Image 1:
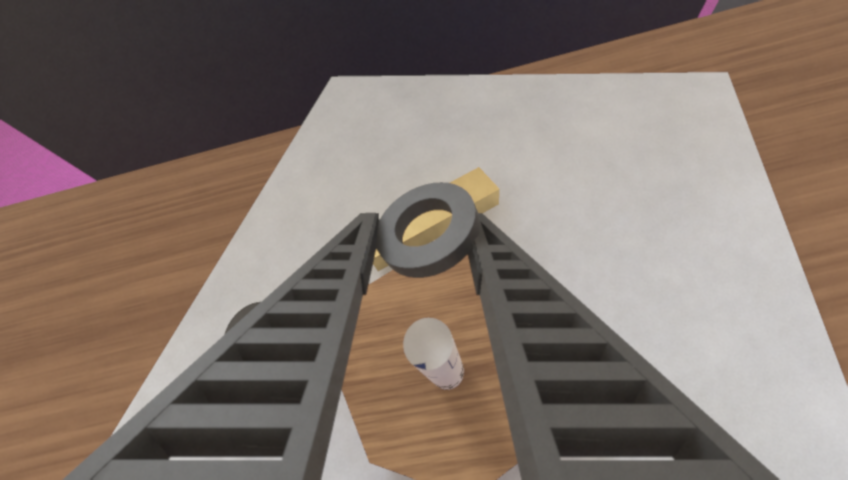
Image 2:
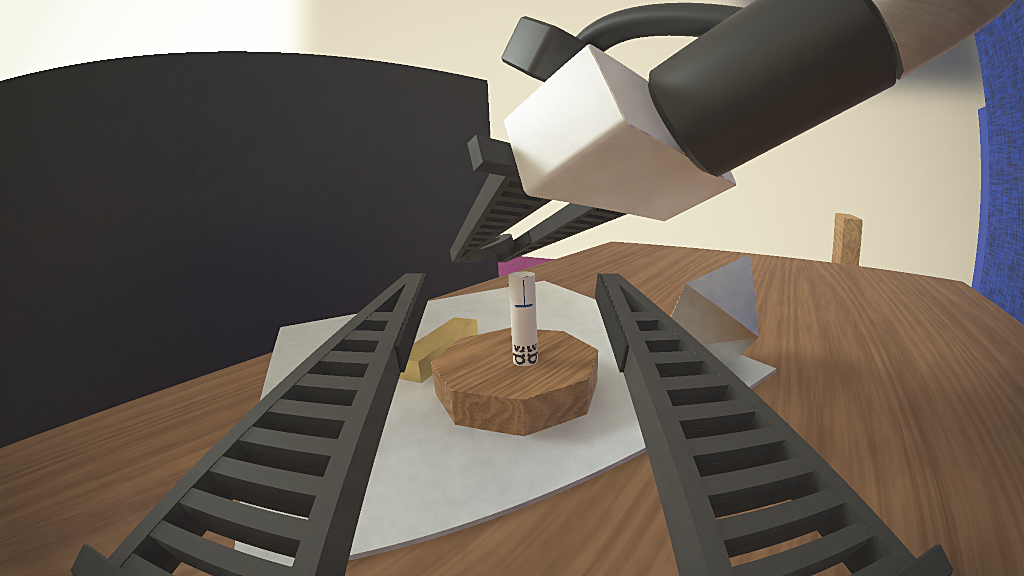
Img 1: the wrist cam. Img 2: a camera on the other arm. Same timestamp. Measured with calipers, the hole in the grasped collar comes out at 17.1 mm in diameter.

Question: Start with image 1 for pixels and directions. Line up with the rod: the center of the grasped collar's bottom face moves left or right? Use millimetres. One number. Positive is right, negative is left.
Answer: -11.6
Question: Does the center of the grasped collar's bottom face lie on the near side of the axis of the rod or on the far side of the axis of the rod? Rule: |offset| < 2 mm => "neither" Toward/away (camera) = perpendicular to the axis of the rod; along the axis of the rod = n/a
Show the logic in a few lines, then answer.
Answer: Image 1: bottom at (429,233), rod at (427,342)
Image 2: bottom at (488,252), rod at (521,274)
Let g be the gap along the axis, d the offset away from image 1's camera, and s the offset to the right in image 1
s ≈ 11.6 mm
In image 1 it looks 23.6 mm out along the axis: 0.26 g + 0.93 d - 0.24 s = 23.6
In image 2 it looks 12.8 mm out along the axis: 0.98 g + 0.11 d + 0.19 s = 12.8
Solving: g = 7.9 mm, d = 26.2 mm
So: Far side
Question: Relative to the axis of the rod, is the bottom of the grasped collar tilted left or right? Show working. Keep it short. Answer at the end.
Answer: Bottom at (429,233)
10 mm back along its center line: (416,210)
If it were straight, that would be at (424,213)
The difference has a component of 6.0 px left
At about 3.79 px/mm, that's 6.0 / 3.79 = 1.6 mm
Its top leans asin(1.6 / 10) = 9° that way, so its bottom points right
So: Right
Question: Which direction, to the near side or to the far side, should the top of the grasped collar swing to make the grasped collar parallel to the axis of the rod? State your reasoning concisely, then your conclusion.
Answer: If it were straight, the grasped collar would be seen about 32° from end-on
It's seen about 44° from end-on
Its top leans 44 - 32 = 12° to the far side, so its bottom points to the near side
So: Near side
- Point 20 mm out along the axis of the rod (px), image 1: (413,321)
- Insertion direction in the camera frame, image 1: [0.17, 0.53, 0.83]
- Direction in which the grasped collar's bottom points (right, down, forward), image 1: [0.38, 0.61, 0.69]
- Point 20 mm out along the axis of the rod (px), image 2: (519,234)
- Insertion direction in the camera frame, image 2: [0.05, 0.97, 0.25]
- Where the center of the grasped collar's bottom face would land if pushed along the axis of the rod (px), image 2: (489,266)
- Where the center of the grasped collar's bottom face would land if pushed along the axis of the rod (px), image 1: (433,246)
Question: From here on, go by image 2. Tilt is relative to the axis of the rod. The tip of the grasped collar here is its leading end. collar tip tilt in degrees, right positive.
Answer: 15
